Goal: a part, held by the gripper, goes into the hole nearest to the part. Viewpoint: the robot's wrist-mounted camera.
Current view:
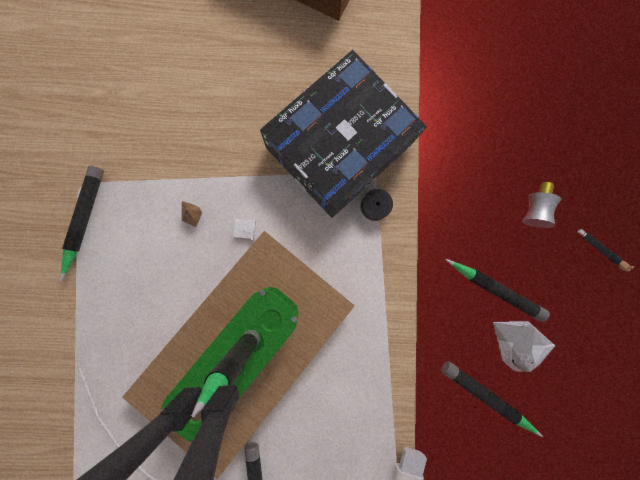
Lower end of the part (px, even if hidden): (251, 338)
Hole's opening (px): (253, 343)
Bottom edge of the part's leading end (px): (251, 345)
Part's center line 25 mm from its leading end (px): (243, 348)
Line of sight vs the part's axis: 19.2°
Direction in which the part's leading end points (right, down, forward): [-0.01, 0.03, 1.00]
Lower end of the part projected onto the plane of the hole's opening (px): (251, 337)
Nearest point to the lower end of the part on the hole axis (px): (252, 343)
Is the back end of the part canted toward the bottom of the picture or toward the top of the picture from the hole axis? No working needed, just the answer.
Down
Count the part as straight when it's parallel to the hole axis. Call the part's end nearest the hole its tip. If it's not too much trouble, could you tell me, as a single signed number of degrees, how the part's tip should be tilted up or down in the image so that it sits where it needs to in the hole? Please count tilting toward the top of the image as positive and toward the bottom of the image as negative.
-3.4°
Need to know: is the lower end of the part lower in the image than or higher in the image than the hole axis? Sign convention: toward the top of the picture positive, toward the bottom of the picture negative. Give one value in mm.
3.9
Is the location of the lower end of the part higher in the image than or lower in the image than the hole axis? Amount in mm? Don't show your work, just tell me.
Higher, 3.9 mm
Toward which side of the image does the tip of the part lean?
Right
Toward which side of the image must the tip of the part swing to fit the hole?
Left
